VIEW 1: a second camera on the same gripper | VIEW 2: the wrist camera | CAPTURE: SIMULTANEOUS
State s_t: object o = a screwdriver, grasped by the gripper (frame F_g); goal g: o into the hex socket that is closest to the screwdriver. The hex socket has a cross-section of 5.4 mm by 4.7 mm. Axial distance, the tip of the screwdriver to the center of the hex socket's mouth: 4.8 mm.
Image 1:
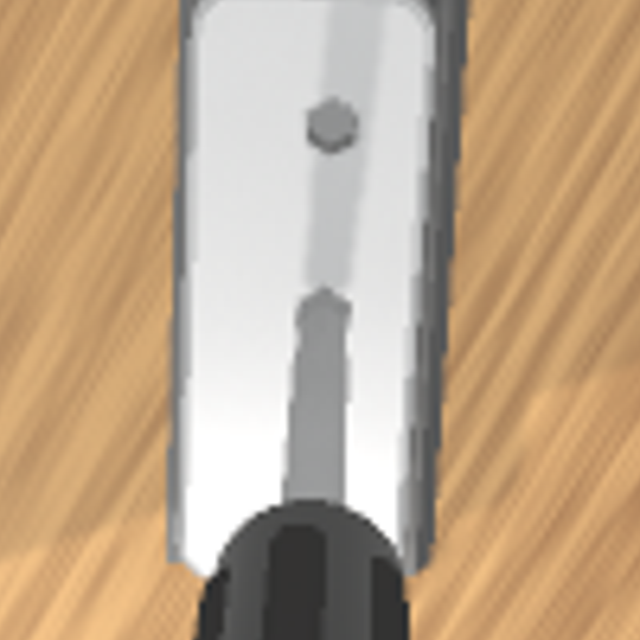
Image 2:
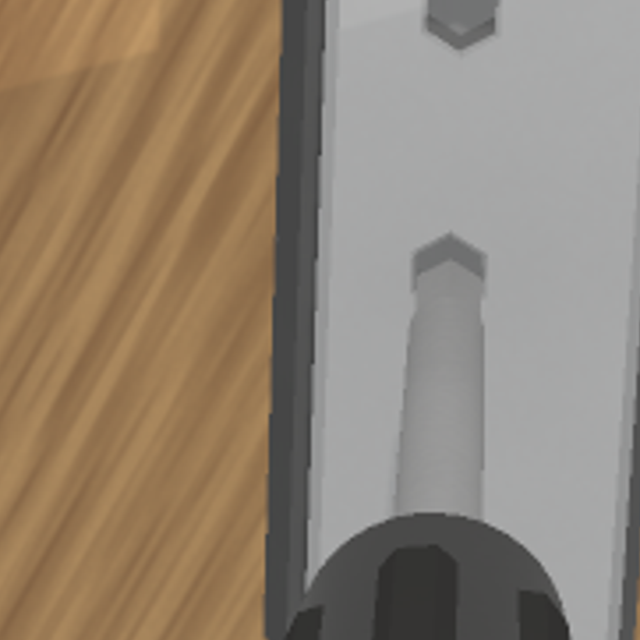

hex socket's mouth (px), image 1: (323, 316)
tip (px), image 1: (321, 329)
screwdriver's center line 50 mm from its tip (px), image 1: (313, 510)
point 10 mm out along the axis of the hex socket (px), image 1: (321, 345)
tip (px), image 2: (448, 293)
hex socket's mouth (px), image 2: (448, 274)
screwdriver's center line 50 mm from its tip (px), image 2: (437, 533)
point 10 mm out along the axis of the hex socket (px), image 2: (446, 313)
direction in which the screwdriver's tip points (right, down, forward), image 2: [0.00, -0.36, 0.93]
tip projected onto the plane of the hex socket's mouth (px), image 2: (449, 274)
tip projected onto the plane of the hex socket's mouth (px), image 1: (322, 316)
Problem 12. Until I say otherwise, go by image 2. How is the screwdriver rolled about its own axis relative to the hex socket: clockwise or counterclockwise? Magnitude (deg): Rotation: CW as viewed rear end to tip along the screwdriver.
0 deg
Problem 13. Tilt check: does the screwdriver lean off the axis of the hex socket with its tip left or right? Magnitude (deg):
0 deg
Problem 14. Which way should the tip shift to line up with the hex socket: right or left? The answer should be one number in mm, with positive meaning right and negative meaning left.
0.0
